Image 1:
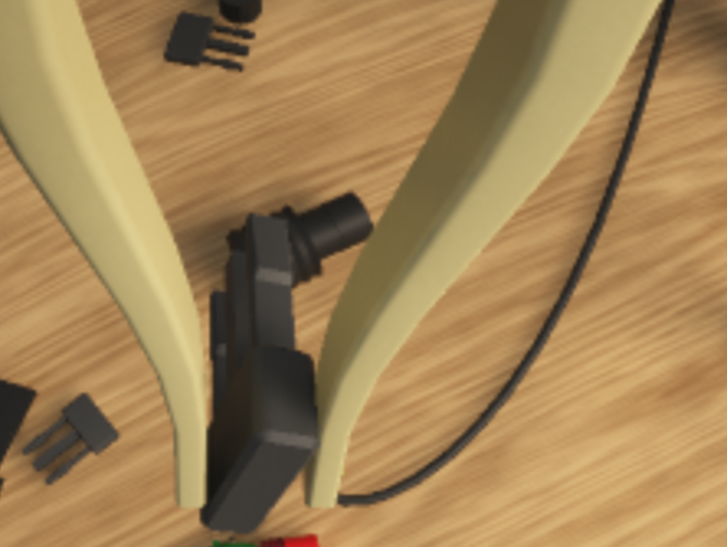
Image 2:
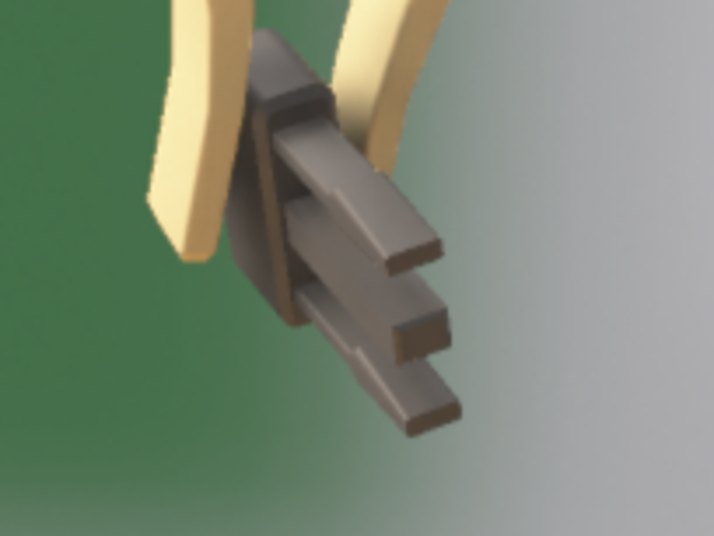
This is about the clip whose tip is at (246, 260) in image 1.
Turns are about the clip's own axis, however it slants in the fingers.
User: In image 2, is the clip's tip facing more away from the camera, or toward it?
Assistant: toward
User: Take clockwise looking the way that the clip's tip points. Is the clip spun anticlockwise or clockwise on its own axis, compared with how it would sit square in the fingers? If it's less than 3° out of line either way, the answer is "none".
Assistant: clockwise
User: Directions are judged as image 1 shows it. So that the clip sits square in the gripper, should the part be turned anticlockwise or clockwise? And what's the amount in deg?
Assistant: anticlockwise, 15.7°
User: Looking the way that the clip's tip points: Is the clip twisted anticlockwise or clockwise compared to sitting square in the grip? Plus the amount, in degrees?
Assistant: clockwise, 15.7°
